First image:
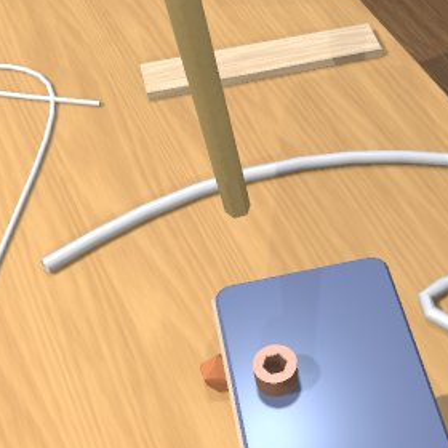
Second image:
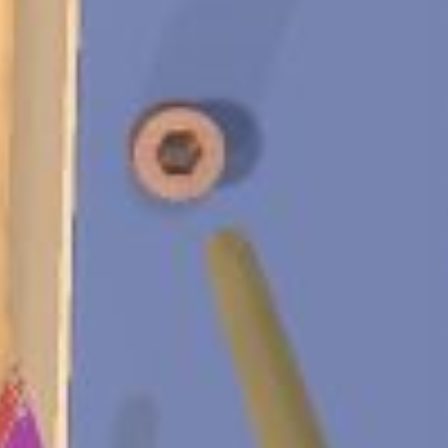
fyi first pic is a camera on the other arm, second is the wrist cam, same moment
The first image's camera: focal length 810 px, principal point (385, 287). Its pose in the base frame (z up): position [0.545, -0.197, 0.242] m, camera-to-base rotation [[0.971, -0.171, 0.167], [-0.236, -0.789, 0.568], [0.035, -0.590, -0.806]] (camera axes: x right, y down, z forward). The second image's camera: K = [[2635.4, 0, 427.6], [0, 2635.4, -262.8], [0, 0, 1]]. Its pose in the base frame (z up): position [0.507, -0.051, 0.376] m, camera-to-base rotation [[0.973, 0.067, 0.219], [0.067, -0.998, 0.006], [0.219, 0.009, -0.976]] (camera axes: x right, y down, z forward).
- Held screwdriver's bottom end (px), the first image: (238, 209)
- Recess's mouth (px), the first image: (274, 363)
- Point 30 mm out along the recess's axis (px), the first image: (263, 287)
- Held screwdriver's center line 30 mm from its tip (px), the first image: (205, 83)
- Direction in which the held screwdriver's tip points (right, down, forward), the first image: [0.01, 0.53, 0.85]
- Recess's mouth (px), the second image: (179, 154)
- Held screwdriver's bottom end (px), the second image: (227, 249)
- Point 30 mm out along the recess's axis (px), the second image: (217, 201)
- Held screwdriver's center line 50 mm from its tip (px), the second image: (284, 422)
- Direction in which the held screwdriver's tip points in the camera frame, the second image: [-0.16, -0.07, 0.98]
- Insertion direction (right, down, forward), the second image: [-0.22, -0.01, 0.98]
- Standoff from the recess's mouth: 54.4 mm
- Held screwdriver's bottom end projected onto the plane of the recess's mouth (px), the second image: (158, 153)
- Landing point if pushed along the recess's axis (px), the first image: (264, 365)
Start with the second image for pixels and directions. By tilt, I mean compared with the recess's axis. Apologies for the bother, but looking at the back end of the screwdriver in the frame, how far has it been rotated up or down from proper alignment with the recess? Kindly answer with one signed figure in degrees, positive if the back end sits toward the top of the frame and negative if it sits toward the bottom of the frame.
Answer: -3°
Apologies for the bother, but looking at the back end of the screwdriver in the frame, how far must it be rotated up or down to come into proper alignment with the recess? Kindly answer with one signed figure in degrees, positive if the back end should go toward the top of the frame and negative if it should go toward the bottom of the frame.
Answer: +3°
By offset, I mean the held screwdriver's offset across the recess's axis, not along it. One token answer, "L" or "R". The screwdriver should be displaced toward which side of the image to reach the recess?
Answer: R
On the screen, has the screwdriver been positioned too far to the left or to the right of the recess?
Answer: It has been positioned too far to the left.
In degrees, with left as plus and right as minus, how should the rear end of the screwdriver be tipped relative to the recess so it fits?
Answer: -3°
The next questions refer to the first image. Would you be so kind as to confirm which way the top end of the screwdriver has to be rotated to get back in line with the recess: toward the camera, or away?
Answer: Away
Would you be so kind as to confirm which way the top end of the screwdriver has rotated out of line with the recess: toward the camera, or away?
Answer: Toward
